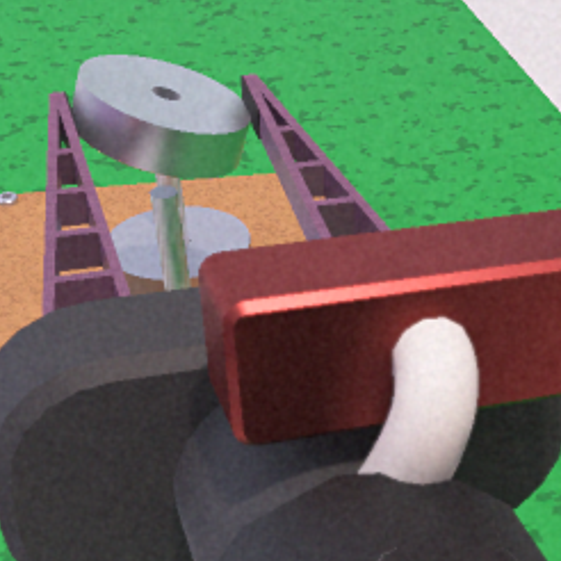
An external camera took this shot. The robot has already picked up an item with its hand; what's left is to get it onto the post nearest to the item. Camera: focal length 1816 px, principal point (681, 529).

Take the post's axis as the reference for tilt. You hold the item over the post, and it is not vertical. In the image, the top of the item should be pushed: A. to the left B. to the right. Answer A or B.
A

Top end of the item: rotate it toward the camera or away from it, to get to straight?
Toward

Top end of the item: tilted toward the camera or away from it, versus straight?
Away

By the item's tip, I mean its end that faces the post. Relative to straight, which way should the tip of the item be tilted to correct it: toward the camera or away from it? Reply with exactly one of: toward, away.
away
